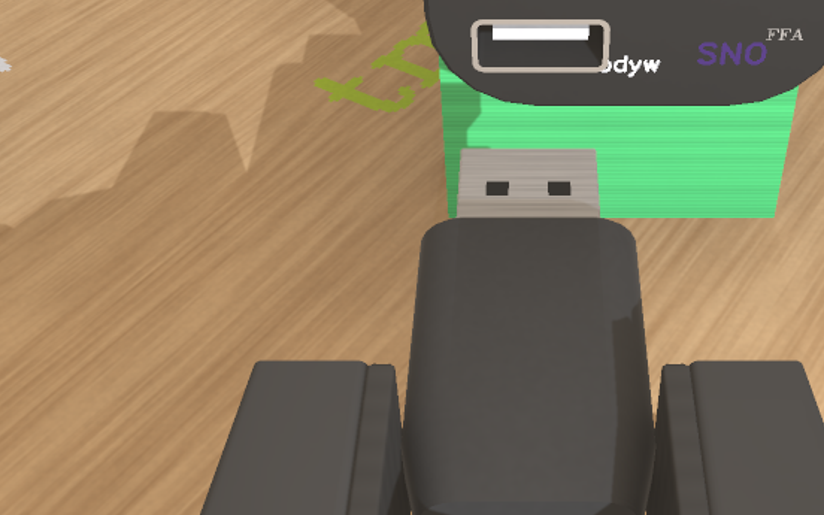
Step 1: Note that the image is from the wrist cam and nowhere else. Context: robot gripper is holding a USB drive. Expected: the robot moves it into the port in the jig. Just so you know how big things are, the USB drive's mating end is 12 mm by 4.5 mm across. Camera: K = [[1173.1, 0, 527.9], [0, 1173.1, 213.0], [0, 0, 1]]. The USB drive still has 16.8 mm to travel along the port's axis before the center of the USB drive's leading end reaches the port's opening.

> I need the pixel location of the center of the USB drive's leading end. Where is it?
(528, 165)
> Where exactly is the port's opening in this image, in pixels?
(540, 46)
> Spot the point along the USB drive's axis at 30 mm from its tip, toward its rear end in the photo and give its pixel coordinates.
(528, 437)
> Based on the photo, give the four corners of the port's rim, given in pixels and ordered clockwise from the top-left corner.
(476, 24), (604, 24), (602, 67), (478, 67)
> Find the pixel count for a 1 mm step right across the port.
10.0
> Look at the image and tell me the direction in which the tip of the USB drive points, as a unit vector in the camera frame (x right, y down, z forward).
[0.00, -0.67, 0.74]
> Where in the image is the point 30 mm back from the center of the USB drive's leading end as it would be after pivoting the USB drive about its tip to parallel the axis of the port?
(528, 434)
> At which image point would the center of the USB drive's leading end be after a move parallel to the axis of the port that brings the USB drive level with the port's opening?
(528, 59)
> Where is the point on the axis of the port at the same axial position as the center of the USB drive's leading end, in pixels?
(541, 151)
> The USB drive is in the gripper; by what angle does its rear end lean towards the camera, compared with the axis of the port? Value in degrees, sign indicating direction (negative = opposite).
-1
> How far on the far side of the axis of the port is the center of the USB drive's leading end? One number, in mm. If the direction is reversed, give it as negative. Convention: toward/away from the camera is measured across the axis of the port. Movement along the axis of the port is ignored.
1.6
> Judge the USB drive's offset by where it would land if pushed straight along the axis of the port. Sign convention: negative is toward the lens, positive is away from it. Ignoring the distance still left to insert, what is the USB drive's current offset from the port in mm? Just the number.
1.6
